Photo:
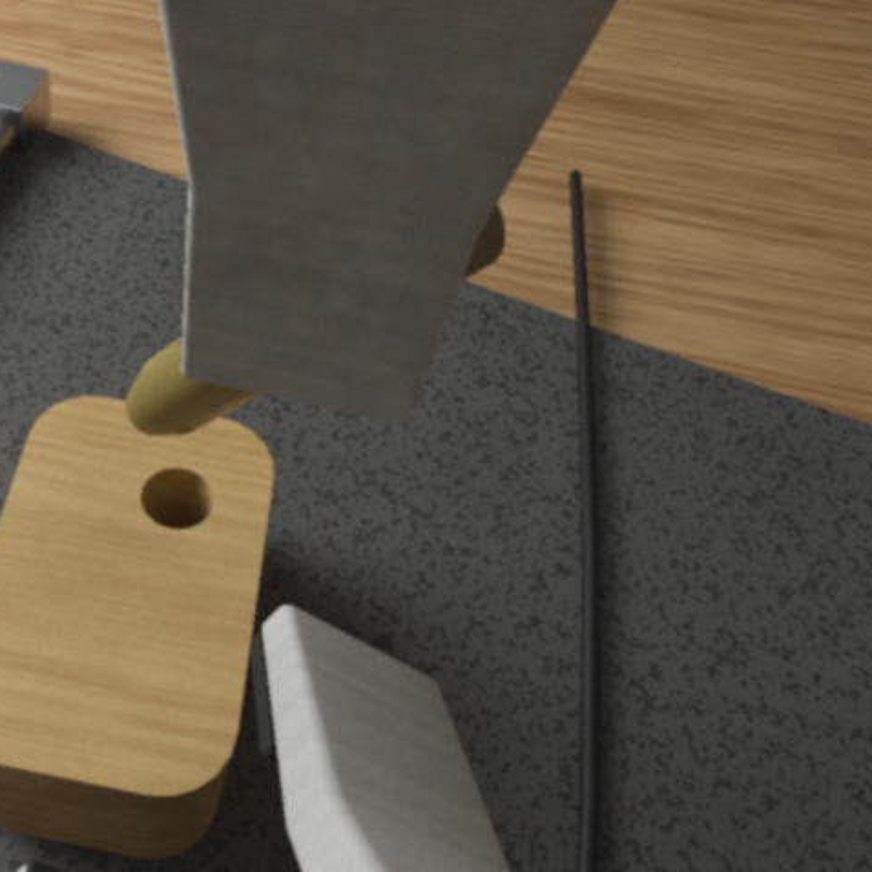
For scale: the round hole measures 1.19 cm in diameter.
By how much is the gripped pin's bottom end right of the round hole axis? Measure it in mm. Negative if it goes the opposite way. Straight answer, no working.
-5.0
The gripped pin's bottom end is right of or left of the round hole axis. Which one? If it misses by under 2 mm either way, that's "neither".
left
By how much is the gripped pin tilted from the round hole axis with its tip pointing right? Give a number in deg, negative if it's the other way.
-27
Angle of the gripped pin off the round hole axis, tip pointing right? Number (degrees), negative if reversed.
-27
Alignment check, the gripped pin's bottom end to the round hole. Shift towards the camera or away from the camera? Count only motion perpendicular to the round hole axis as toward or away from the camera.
away
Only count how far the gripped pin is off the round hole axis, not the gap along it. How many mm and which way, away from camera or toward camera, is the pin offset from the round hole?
4.2 mm toward the camera.
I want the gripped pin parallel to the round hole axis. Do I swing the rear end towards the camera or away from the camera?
away
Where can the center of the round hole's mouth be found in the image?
(177, 497)
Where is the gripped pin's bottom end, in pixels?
(150, 409)
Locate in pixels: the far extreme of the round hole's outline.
(179, 467)
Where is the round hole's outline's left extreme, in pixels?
(140, 494)
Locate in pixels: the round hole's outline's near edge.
(175, 529)
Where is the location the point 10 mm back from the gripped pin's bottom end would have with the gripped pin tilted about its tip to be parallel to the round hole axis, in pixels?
(153, 361)
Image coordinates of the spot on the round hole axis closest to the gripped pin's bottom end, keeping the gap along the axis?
(188, 389)
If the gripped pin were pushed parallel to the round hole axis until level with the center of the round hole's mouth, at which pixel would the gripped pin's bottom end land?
(144, 517)
